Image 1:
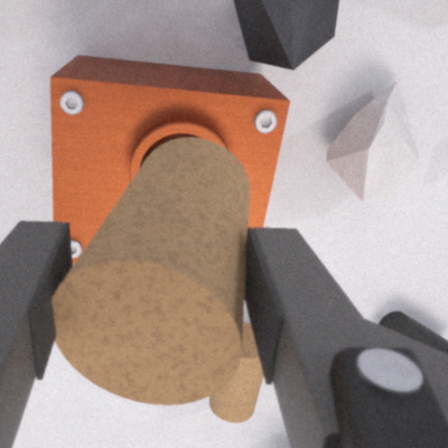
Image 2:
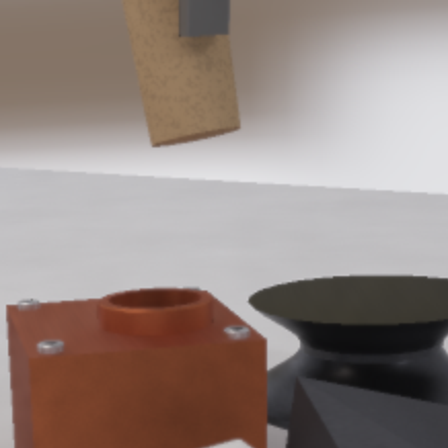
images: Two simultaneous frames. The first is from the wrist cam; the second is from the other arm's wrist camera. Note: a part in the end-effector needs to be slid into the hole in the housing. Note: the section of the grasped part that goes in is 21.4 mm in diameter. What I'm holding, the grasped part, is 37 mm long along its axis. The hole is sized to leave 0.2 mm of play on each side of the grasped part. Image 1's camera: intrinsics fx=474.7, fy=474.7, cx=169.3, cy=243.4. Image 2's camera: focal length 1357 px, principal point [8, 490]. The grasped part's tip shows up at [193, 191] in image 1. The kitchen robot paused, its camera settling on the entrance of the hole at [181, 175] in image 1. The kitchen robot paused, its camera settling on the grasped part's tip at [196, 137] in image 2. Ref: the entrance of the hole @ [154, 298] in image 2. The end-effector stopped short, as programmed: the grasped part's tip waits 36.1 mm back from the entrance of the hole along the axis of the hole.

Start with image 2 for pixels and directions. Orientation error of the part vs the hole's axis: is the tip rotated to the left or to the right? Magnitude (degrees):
Right, 9 deg

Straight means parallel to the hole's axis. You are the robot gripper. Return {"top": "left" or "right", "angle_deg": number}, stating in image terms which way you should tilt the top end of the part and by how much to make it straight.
{"top": "right", "angle_deg": 9}

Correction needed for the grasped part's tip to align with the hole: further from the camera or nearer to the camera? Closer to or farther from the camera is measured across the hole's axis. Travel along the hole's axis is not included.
Nearer

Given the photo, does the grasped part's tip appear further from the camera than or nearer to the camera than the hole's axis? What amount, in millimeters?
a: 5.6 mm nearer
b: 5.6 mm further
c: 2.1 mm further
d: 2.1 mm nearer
c

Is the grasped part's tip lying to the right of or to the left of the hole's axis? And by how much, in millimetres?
Right, 10.1 mm

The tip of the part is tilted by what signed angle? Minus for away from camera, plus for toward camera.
+10°

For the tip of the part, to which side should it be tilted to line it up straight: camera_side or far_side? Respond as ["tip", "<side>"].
["tip", "far_side"]
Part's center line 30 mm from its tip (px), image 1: [156, 299]
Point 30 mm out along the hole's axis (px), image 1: [185, 227]
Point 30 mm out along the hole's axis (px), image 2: [151, 168]
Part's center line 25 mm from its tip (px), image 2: [177, 24]
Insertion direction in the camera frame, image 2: [0.06, 0.94, 0.33]
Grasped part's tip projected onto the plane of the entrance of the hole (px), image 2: [198, 295]
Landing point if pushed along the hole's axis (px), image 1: [185, 135]

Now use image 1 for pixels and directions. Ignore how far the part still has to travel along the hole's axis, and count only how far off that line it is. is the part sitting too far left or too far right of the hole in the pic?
too far right

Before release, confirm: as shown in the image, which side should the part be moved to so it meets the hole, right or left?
Left

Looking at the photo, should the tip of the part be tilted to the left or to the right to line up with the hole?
To the left.

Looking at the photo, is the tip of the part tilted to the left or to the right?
To the right.
